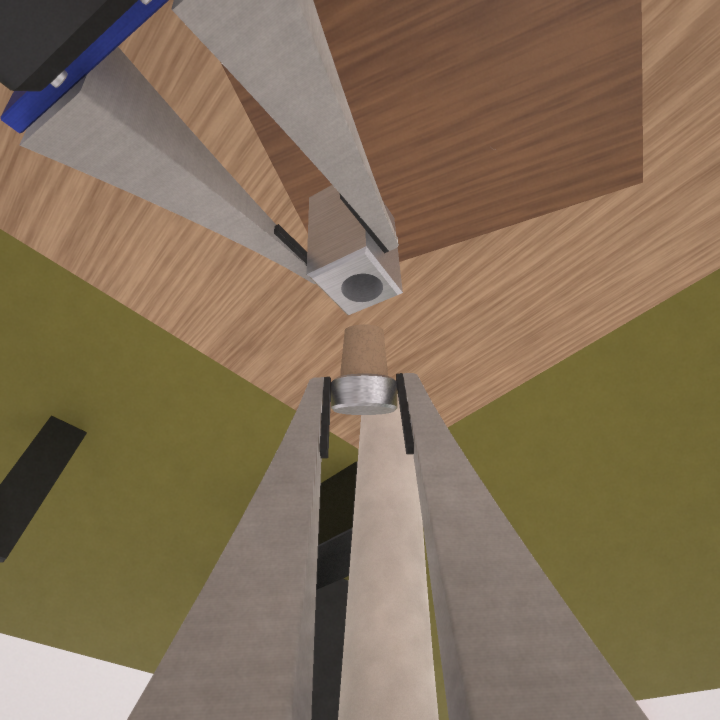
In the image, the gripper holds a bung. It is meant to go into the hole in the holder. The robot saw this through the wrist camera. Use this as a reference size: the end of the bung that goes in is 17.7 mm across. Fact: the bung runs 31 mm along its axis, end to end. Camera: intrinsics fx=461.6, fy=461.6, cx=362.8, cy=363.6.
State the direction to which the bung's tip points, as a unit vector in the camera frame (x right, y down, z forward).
[0.00, -0.97, 0.25]

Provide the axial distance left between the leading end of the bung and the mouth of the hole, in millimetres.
31.4

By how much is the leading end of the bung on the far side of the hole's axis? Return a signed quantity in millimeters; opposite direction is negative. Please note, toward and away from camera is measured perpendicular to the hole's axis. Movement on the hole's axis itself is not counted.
-10.6

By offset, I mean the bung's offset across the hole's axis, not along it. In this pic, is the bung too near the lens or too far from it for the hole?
Too near

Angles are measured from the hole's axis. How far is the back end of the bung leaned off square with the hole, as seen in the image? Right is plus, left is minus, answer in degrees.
-2.7°

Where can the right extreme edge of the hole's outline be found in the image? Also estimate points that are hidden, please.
(383, 287)

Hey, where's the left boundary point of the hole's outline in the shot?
(341, 289)

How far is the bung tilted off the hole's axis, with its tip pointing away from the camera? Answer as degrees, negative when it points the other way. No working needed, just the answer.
-18.6

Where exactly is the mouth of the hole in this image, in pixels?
(362, 288)

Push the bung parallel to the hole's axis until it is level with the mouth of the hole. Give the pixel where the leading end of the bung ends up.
(360, 271)

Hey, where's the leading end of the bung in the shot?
(364, 330)

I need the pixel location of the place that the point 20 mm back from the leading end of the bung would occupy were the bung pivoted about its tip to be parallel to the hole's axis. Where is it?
(366, 374)

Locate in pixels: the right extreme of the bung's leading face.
(383, 330)

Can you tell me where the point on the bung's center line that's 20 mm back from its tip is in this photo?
(364, 381)
